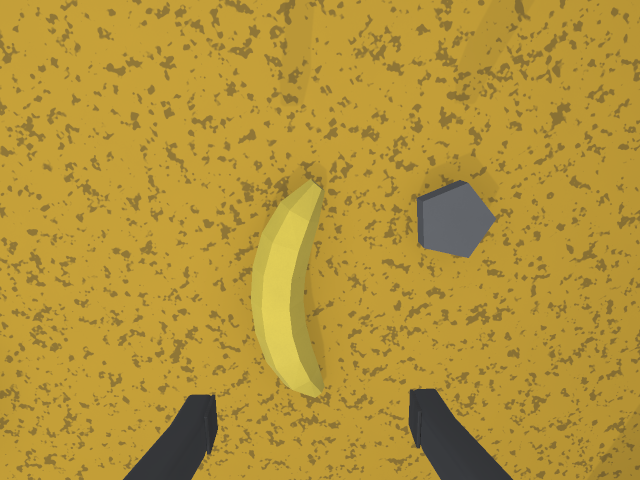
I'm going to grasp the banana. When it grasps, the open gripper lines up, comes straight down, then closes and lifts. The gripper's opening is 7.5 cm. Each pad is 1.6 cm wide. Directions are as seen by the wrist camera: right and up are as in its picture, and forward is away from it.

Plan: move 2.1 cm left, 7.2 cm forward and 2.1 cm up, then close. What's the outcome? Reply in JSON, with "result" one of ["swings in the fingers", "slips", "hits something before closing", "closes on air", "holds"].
{"result": "closes on air"}
